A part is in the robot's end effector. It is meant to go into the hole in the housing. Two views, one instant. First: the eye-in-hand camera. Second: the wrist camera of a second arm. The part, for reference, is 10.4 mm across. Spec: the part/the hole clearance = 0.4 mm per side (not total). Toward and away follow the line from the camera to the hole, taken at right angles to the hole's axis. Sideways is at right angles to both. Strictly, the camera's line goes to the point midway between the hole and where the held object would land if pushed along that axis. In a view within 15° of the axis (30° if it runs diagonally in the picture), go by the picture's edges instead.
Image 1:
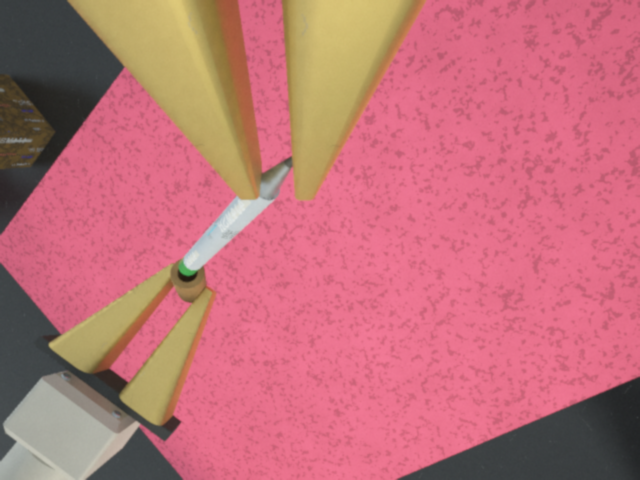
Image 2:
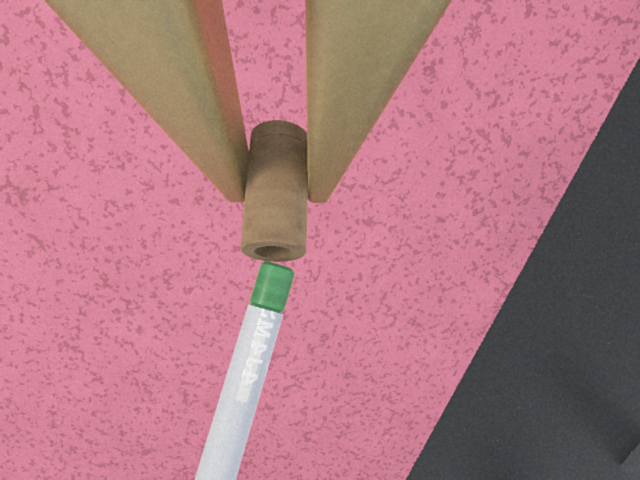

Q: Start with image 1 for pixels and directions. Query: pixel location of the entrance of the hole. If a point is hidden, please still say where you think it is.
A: (187, 272)
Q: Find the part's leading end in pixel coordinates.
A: (187, 266)
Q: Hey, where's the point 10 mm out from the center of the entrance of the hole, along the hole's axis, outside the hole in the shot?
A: (186, 268)
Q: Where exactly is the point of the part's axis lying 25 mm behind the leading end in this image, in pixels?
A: (199, 254)
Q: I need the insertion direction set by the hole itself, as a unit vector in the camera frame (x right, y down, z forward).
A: [-0.24, 0.35, 0.91]
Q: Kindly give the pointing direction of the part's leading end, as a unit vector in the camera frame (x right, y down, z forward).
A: [-0.52, 0.31, 0.79]
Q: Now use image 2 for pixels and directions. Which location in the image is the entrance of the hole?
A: (273, 252)
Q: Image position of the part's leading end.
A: (278, 265)
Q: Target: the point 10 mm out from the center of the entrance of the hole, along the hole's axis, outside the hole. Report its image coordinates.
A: (271, 286)
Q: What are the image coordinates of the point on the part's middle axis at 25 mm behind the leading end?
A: (253, 350)
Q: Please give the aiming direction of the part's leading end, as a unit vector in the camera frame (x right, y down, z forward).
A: [0.27, -0.95, 0.18]
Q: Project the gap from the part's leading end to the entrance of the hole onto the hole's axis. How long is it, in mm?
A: 3.2 mm
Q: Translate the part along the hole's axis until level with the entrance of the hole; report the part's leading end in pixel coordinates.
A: (279, 254)
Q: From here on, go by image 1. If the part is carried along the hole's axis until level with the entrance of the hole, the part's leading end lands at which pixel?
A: (188, 268)
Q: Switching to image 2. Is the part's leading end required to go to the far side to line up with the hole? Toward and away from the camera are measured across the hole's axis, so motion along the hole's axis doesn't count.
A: no
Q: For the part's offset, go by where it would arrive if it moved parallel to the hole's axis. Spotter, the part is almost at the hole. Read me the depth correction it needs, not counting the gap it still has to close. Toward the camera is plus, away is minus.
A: +2.0 mm
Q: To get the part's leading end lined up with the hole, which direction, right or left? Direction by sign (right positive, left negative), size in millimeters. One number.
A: -1.7
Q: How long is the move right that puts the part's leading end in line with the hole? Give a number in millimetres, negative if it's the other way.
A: -1.7
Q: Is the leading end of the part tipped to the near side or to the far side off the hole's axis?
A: near side
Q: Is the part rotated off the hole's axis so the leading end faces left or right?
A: right
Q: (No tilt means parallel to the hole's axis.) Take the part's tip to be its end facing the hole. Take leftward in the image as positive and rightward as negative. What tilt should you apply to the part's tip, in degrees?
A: 13°
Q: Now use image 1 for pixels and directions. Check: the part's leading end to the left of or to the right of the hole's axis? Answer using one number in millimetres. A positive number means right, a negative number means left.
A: 0.9
